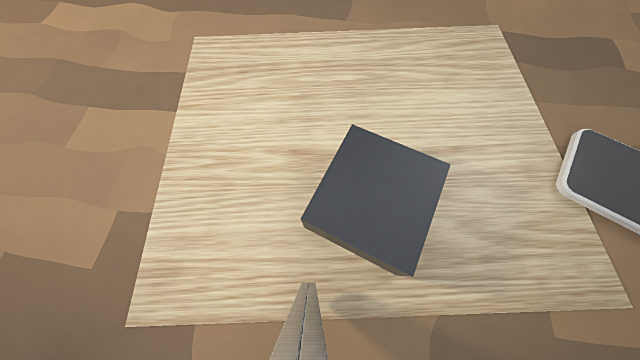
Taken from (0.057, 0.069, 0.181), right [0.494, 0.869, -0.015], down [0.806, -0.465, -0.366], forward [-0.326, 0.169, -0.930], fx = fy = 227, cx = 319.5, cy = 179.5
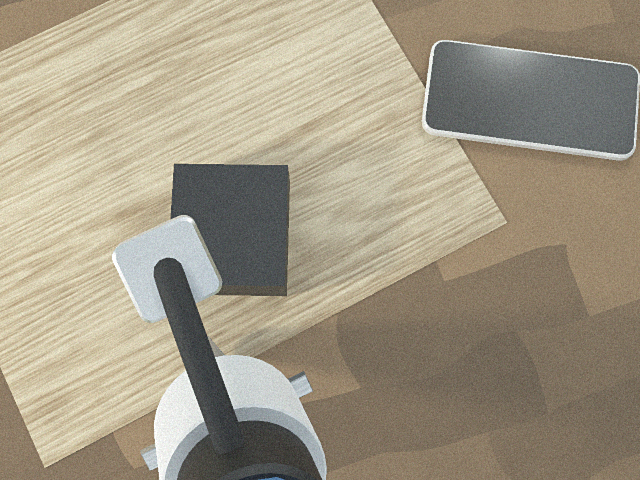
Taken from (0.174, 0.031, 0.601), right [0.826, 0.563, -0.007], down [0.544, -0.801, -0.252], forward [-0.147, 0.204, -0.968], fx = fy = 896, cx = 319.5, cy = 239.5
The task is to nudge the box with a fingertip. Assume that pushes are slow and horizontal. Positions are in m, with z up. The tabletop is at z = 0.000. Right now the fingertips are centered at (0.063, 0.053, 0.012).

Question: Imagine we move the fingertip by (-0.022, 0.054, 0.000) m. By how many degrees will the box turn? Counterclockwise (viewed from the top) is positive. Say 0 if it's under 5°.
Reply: 0
